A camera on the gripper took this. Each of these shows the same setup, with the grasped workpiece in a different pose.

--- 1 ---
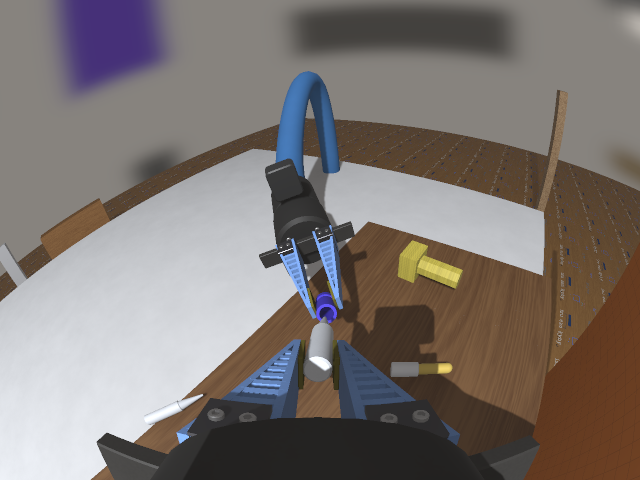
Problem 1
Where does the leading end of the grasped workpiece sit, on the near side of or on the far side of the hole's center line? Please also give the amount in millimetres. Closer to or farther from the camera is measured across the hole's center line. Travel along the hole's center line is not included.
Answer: 3.4 mm to the near side

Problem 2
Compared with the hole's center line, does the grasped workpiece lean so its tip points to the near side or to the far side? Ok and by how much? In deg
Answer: 0°
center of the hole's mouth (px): (326, 313)
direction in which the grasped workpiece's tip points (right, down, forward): [0.06, -0.01, 1.00]

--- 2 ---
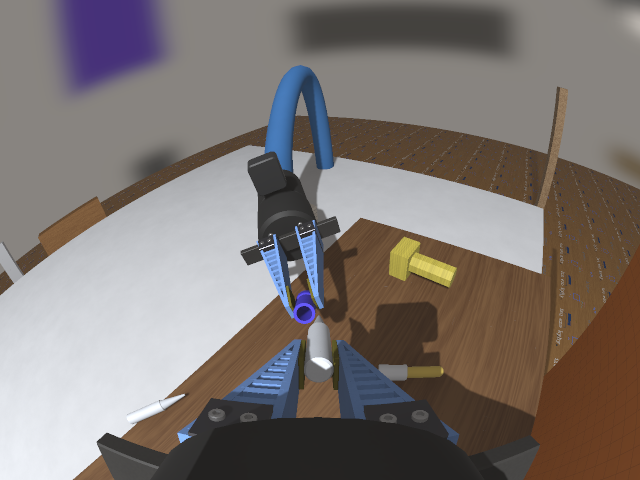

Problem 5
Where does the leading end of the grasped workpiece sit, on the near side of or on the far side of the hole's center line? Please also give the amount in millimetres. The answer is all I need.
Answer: 1.3 mm to the near side

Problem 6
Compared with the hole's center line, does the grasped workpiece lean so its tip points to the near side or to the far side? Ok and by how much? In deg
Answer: 1° to the near side
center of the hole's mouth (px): (304, 313)
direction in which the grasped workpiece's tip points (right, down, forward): [0.00, -0.02, 1.00]

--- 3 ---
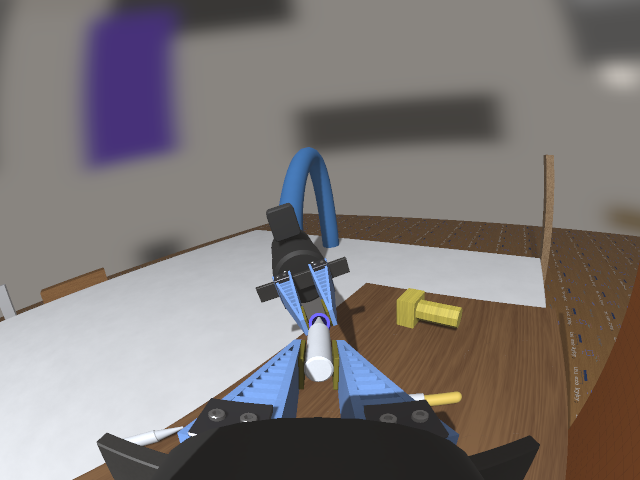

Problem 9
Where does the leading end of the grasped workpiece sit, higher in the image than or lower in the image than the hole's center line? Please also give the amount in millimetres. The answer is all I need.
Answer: 2.8 mm higher

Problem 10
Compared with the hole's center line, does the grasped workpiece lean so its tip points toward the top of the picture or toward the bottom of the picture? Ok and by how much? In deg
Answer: 20° up
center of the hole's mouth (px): (319, 323)
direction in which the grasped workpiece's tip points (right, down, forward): [0.00, 0.00, 1.00]

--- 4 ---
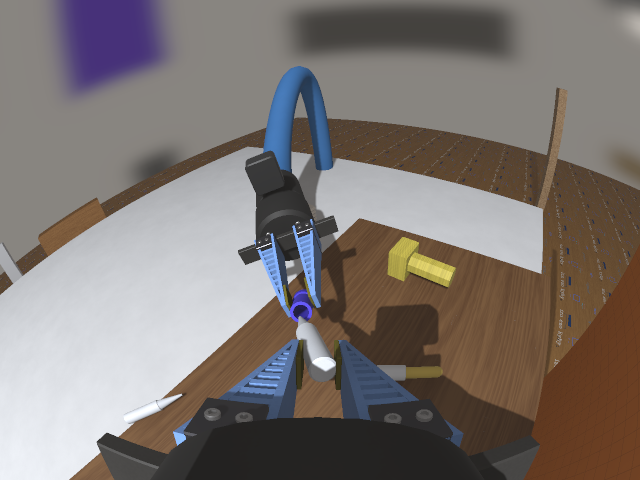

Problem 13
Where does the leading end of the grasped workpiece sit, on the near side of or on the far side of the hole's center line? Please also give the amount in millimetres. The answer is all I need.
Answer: 1.5 mm to the far side
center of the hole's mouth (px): (301, 312)
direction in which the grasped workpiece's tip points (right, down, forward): [-0.19, -0.02, 0.98]

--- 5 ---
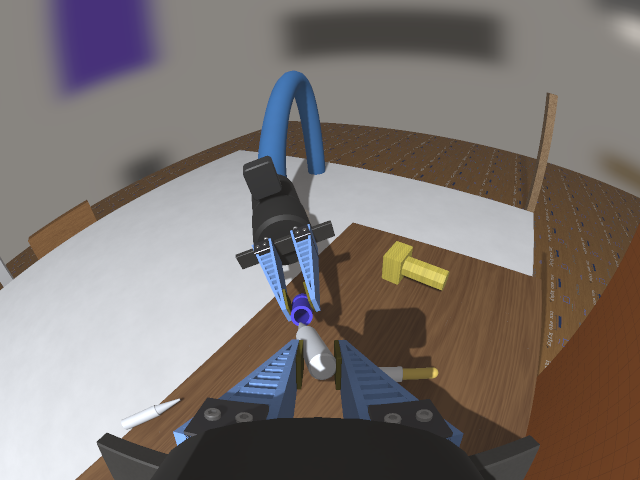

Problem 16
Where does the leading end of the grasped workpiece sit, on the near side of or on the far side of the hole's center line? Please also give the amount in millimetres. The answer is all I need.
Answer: 2.7 mm to the far side

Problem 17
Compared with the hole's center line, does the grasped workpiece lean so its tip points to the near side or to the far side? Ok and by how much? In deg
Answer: 4° to the far side
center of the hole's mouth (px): (301, 316)
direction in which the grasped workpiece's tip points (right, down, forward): [-0.19, 0.06, 0.98]

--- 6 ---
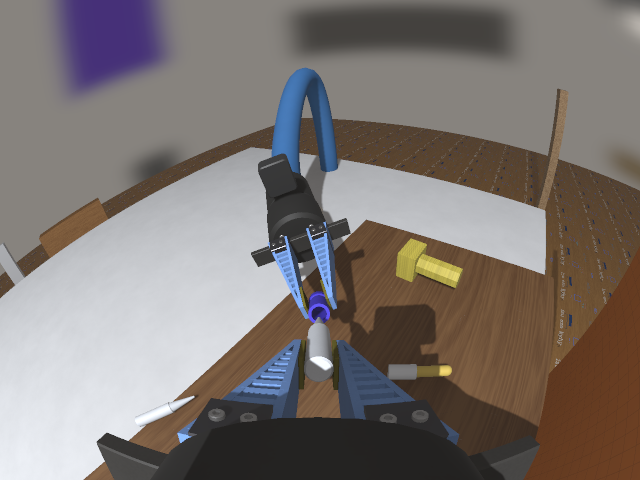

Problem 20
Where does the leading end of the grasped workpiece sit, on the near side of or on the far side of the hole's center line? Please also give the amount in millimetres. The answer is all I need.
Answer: 0.0 mm

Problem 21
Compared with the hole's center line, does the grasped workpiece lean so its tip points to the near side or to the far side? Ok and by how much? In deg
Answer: 0°
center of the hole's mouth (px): (319, 314)
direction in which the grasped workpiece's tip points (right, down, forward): [0.00, 0.00, 1.00]

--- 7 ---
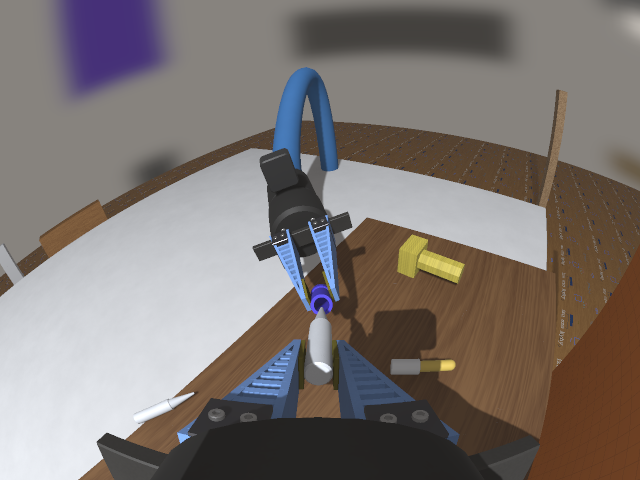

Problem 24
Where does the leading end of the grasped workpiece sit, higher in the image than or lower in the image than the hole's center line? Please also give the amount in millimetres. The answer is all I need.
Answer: 0.0 mm

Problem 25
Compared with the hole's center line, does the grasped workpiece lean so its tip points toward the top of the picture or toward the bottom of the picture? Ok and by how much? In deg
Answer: 8° up
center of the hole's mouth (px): (321, 305)
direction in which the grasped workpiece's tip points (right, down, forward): [0.03, -0.13, 0.99]

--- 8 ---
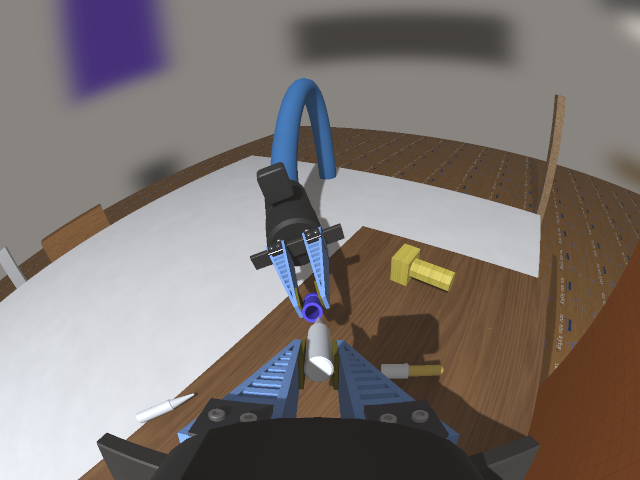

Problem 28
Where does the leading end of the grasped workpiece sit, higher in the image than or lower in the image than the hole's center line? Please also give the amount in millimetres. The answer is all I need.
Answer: 1.7 mm higher

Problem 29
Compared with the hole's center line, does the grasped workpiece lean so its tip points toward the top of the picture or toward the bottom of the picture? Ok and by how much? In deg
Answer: 2° up
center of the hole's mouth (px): (312, 312)
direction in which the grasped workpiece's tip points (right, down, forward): [0.00, 0.00, 1.00]
